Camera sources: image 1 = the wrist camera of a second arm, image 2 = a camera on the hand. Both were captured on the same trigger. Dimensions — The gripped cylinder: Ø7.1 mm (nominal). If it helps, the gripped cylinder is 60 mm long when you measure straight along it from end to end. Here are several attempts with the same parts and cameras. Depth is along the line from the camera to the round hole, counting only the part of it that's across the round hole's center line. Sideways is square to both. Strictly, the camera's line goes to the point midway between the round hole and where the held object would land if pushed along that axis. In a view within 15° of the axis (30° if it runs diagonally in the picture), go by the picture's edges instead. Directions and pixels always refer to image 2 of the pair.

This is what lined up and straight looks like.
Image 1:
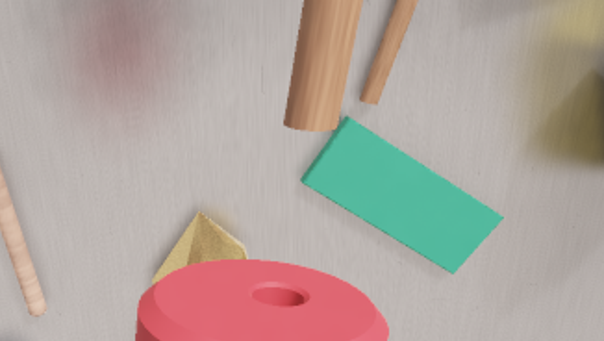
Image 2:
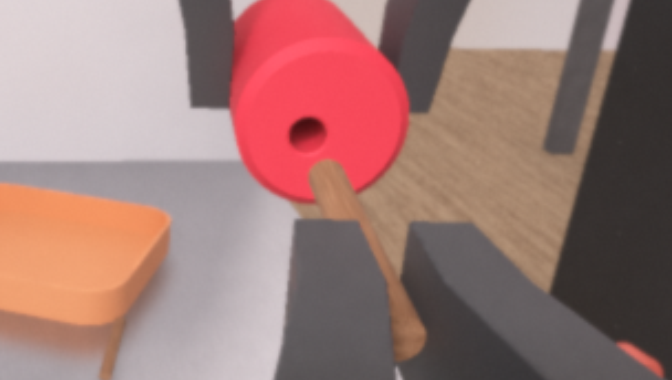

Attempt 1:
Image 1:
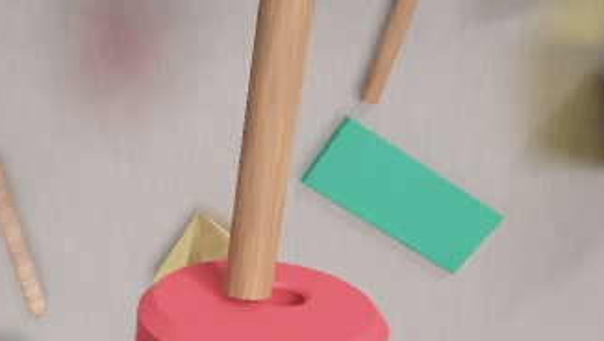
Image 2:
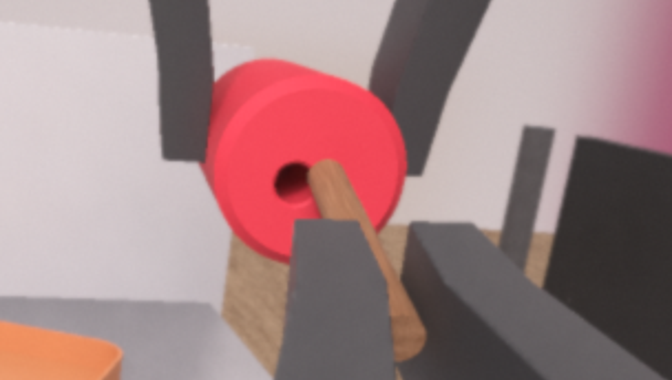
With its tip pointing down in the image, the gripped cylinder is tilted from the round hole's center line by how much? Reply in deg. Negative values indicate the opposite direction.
-10
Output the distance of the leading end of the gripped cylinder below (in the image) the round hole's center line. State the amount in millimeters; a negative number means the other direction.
-1.6

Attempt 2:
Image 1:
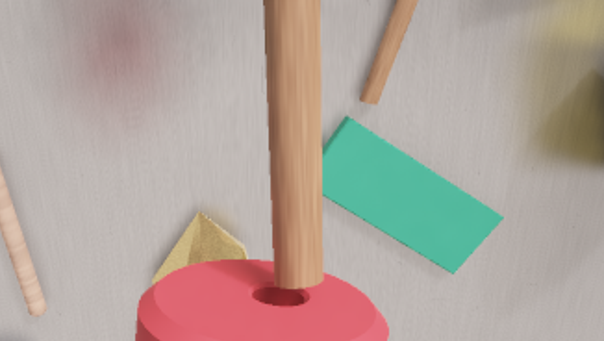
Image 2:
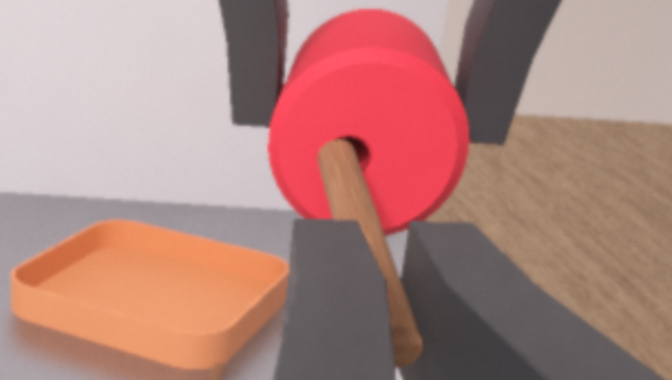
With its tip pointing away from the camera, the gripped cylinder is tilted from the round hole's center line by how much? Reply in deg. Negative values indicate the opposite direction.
-9
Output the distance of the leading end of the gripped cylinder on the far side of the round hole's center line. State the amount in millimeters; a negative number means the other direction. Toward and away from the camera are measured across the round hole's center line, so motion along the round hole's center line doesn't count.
-0.9

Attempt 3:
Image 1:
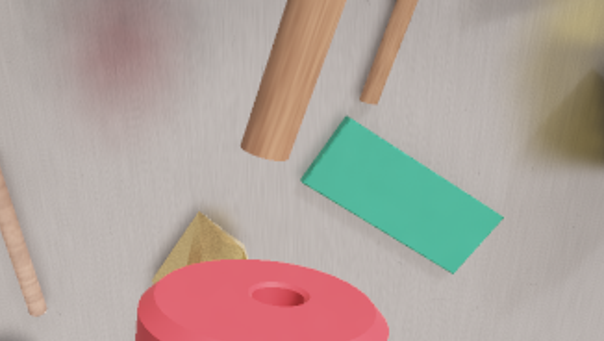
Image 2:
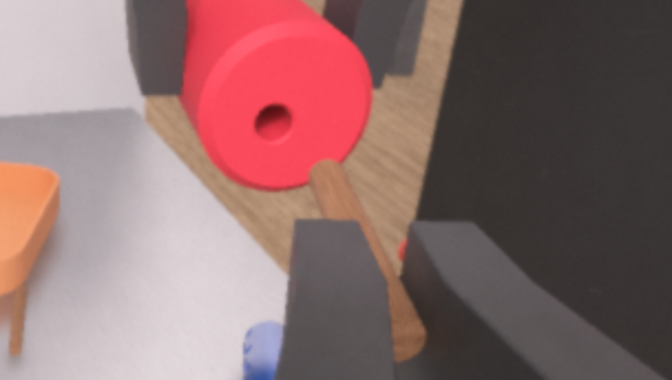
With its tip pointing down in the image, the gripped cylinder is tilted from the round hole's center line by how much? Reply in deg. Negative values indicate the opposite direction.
4
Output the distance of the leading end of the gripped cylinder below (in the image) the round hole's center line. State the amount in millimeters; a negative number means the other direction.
3.1

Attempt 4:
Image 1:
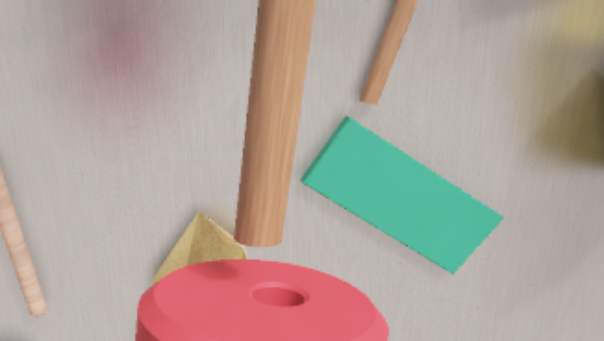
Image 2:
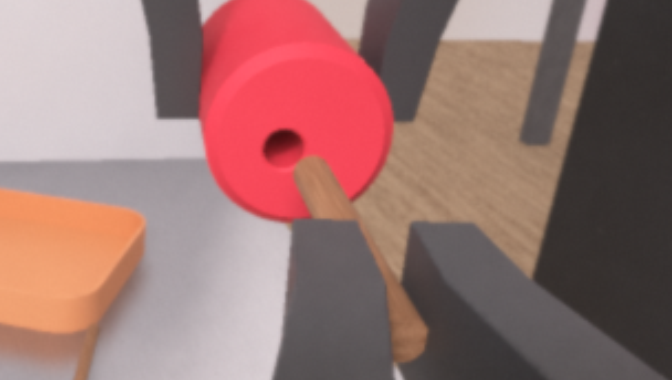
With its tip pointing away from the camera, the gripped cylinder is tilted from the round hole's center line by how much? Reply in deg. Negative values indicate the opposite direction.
-1
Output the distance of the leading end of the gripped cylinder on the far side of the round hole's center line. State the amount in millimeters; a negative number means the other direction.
3.4
